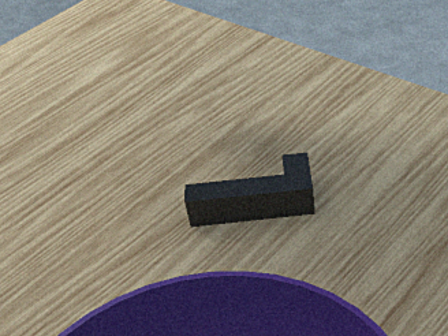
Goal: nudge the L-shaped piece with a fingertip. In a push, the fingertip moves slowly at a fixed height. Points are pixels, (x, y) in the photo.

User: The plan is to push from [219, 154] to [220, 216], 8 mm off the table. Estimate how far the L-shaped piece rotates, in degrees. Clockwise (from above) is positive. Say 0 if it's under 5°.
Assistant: -37
